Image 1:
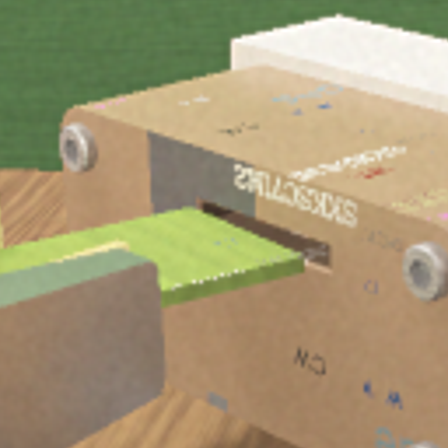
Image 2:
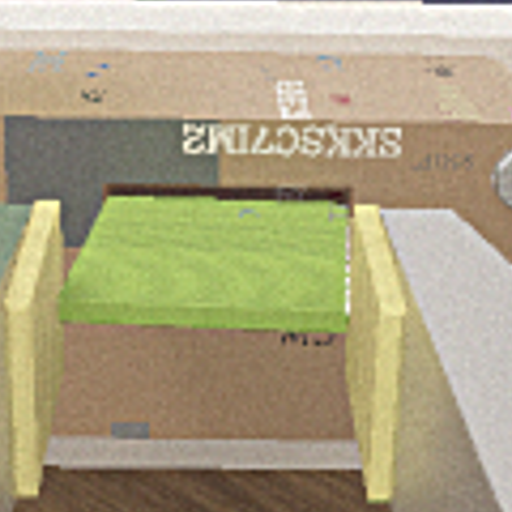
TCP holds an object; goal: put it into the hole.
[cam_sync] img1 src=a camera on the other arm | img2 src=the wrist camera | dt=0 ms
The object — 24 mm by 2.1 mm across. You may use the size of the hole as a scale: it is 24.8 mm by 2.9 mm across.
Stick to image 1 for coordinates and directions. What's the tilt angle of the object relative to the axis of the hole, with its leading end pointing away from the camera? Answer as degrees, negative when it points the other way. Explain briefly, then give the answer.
Leading end at (246, 238)
10 mm back along its center line: (178, 254)
If it were straight, that would be at (182, 258)
The difference has a component of 2.7 px away from the camera
At about 4.71 px/mm, that's 2.7 / 4.71 = 0.6 mm
Its tail end leans asin(0.6 / 10) = 3° that way, so its leading end points towards the camera
Answer: -3
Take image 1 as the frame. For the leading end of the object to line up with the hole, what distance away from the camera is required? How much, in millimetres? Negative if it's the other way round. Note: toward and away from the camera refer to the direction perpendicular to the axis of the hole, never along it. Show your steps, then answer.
Image 1: leading end at (246, 238), hole at (261, 234)
Image 2: leading end at (227, 209), hole at (228, 202)
Let g be the gap along the axis, d the offset away from image 1's camera, and s the offset downward in image 1
s ≈ -0.1 mm
In image 1 it looks 1.9 mm out along the axis: 0.8 g + 0.6 d = 1.9
In image 2 it looks -0.1 mm across the axis (right is positive): -0.93 d + 0.37 s = -0.1
Solving: g = 2.3 mm, d = 0.1 mm
Answer: -0.1
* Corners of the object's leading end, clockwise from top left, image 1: (191, 207), (304, 255), (304, 272), (192, 222)
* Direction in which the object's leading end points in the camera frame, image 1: [0.82, -0.23, 0.53]
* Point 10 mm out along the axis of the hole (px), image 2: (229, 233)
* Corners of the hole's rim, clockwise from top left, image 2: (107, 187), (350, 190), (348, 218), (107, 214)
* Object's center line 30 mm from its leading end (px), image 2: (203, 308)
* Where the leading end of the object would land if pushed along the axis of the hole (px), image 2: (227, 202)
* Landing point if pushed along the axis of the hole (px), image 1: (261, 234)
